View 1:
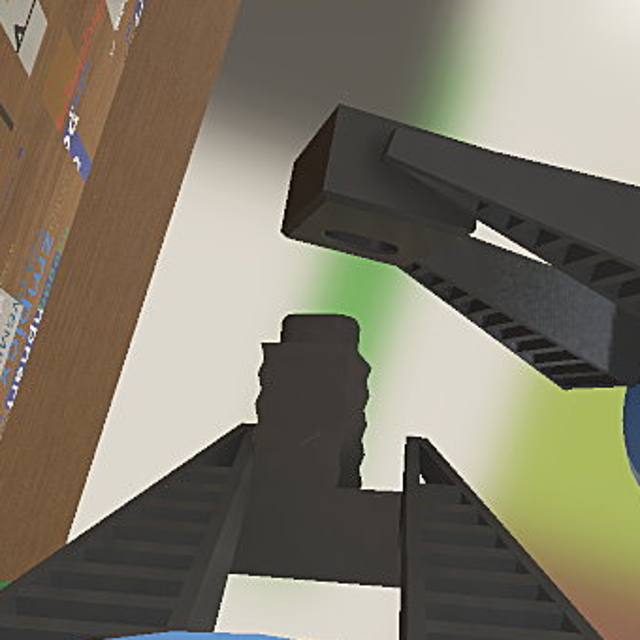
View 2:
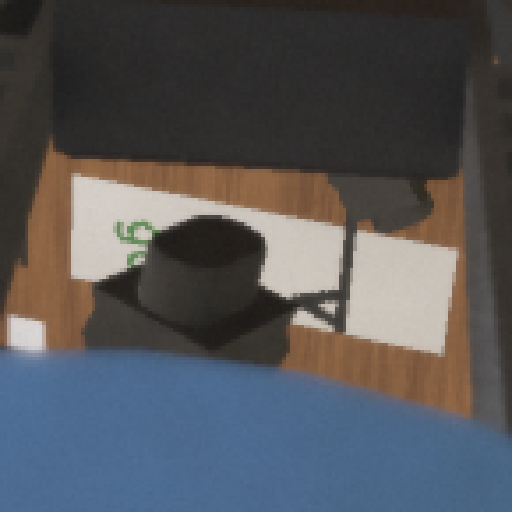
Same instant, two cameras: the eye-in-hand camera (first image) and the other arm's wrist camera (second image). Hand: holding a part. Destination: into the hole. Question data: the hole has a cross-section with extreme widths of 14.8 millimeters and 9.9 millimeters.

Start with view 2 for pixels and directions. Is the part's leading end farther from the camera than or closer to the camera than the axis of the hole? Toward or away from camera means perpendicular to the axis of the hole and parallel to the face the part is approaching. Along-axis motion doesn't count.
Farther
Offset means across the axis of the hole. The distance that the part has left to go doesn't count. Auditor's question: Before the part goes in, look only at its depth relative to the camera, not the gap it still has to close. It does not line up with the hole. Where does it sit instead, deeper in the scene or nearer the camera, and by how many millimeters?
Deeper in the scene, 7.7 mm
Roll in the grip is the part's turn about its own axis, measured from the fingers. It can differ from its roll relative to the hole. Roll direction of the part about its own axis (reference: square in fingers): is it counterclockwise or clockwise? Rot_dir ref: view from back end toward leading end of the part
Counterclockwise
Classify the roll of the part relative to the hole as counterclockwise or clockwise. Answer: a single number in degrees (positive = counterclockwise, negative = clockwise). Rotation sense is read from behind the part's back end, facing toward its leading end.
32
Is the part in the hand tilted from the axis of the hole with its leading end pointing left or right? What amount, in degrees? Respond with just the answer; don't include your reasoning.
Right, 10°
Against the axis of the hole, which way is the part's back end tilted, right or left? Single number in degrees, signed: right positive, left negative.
-10
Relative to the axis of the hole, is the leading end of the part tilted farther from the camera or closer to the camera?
Farther
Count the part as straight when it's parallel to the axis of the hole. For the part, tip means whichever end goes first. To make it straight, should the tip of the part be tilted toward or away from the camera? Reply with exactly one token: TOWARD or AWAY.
TOWARD
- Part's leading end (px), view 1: x=321, y=321
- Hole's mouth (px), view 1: x=360, y=242
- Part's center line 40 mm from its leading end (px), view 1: x=301, y=537
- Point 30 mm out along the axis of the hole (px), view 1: x=331, y=391
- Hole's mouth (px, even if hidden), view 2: x=317, y=113
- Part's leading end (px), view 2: x=209, y=240
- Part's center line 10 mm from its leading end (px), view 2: x=191, y=323
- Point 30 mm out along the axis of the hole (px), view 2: x=304, y=378
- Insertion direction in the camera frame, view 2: [0.03, -0.94, -0.34]
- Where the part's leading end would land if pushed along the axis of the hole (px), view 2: x=214, y=78
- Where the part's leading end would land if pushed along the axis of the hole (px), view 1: x=340, y=222
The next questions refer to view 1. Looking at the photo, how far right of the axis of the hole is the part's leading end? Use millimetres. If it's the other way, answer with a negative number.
-4.5
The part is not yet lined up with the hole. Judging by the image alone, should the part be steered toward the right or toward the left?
Toward the right
